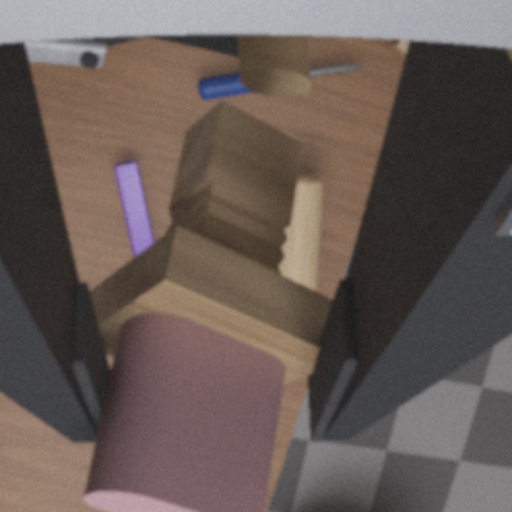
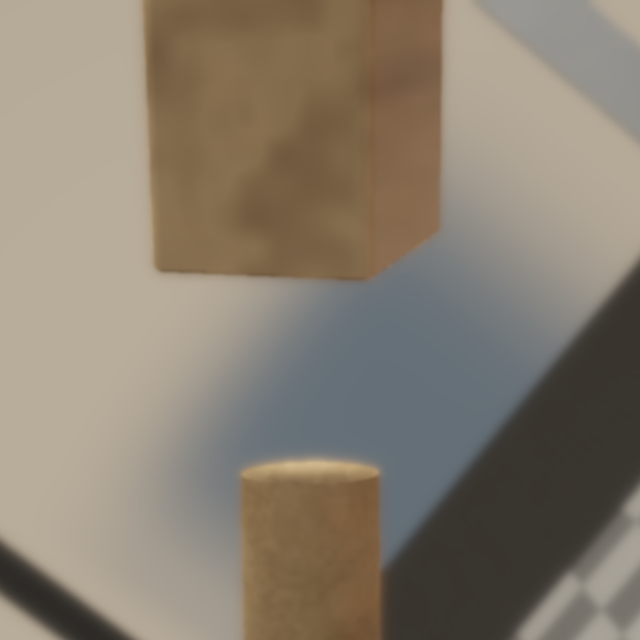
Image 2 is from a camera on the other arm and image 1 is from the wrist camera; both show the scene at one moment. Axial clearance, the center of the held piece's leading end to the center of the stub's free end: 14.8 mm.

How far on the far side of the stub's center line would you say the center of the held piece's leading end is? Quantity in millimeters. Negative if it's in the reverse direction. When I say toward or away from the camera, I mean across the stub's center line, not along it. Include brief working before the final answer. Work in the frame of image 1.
Image 1: leading end at [244, 136], stub at [276, 82]
Image 2: leading end at [304, 251], stub at [309, 472]
Let g be the gap along the axis, d the offset away from image 1's camera, and s the offset to the right in image 1
s ≈ -6.8 mm
In image 1 it looks 10.1 mm out along the axis: 0.79 g + 0.61 d + 0.01 s = 10.1
In image 2 it looks -0.1 mm across the axis (right is positive): 0.94 d - 0.33 s = -0.1
Solving: g = 14.8 mm, d = -2.5 mm
Answer: -2.5

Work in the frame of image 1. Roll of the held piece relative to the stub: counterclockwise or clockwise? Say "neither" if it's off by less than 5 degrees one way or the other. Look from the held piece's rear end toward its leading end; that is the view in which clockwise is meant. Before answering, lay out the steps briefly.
Across its leading end, its midline runs from [202, 115] to [283, 158]
Matched to the stub, that would run from [196, 123] to [290, 151]
So it's rolled about 17° clockwise
Answer: clockwise

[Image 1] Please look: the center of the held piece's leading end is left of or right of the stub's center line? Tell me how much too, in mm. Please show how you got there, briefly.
Leading end at [244, 136], stub at [276, 82]
Gap along the axis ≈ 14.8 mm
Pushed straight on, it lands at [241, 76]
Its miss has a component of 34.4 px left
Scale that way ≈ 5.07 px/mm
Offset = 34.4 / 5.07 = 6.8 mm
Answer: left, 6.8 mm

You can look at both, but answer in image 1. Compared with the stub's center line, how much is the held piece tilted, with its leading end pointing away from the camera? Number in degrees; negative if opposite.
4

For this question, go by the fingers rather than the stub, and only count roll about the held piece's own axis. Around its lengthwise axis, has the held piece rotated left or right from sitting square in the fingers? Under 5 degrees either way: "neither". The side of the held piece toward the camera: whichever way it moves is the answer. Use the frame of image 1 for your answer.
right

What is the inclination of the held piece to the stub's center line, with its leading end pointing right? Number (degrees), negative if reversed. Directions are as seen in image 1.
10
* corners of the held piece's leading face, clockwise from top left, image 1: [184, 131], [222, 98], [305, 143], [263, 172]
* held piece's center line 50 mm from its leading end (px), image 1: [199, 375]
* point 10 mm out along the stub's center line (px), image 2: [307, 325]
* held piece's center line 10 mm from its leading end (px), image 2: [302, 88]
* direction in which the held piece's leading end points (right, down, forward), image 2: [0.02, 0.95, 0.31]
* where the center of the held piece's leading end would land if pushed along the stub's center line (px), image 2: [308, 484]

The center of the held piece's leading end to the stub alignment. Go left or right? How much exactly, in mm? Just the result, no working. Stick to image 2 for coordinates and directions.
right, 0.1 mm
